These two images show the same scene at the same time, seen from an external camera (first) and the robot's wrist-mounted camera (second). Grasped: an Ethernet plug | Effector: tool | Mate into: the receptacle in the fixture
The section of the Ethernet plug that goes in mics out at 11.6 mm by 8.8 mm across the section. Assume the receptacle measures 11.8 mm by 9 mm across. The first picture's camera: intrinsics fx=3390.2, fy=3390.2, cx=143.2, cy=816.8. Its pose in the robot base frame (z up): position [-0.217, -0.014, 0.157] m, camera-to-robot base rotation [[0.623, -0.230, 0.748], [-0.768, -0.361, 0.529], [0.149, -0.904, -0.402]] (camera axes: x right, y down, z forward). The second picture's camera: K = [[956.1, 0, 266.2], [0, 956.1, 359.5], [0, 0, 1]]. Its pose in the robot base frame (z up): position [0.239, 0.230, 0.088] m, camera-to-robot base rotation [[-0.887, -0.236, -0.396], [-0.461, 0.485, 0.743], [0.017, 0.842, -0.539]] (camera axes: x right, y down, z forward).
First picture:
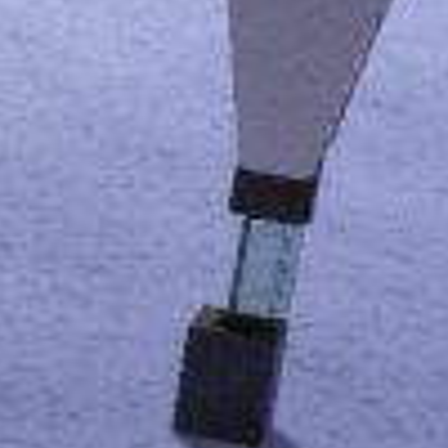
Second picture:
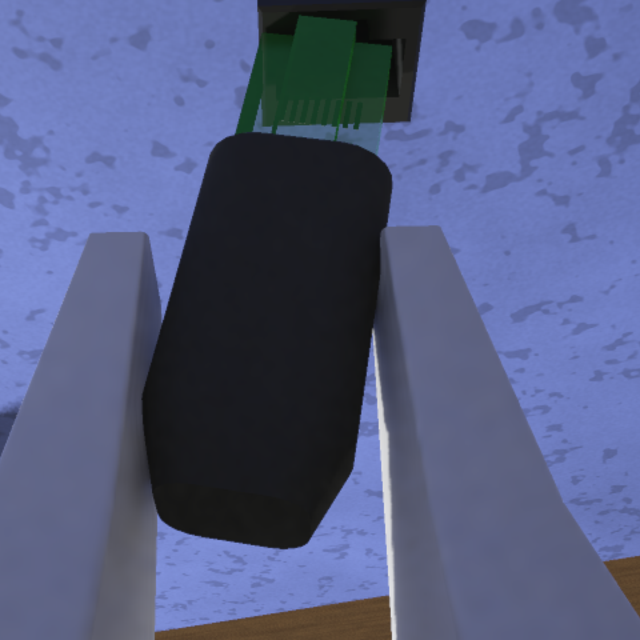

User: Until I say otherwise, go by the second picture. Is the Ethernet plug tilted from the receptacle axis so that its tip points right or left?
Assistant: right
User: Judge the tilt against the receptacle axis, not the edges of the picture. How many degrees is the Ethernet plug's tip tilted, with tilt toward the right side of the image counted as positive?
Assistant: 10.8°
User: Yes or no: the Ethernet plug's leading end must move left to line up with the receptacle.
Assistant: no
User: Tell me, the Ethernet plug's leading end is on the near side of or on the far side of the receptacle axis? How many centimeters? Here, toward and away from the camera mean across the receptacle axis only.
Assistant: near side, 0.2 cm
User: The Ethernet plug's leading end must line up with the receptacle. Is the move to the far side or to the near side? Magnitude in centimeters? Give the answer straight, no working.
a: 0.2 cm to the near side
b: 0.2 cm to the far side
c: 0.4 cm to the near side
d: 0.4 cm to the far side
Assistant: b
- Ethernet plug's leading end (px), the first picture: (251, 315)
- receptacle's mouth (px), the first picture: (239, 322)
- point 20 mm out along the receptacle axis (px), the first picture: (260, 197)
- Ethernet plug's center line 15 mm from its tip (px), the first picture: (269, 218)
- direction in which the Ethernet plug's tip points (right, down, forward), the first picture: [-0.18, 0.96, 0.22]
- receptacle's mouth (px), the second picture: (339, 70)
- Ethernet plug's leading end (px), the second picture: (325, 67)
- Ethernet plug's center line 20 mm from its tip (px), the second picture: (290, 234)
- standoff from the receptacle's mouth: 0.1 cm
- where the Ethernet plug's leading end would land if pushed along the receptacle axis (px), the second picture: (324, 58)
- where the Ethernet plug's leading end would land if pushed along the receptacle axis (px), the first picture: (250, 322)
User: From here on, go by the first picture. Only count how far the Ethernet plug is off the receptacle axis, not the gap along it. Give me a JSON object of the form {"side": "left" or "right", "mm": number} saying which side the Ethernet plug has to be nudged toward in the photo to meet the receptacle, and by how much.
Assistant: {"side": "left", "mm": 2}
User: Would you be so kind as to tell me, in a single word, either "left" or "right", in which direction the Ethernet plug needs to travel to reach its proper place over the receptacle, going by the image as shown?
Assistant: left
